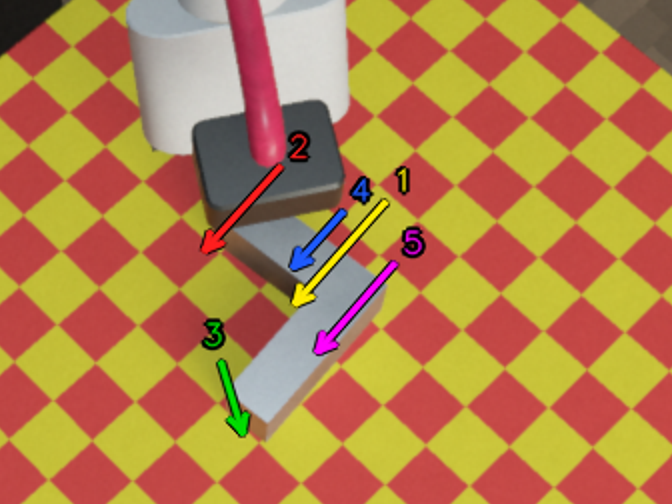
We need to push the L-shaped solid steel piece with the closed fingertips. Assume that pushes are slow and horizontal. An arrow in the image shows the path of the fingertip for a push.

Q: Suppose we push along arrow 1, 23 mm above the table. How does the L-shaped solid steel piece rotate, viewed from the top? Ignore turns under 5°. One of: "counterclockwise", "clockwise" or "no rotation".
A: no rotation
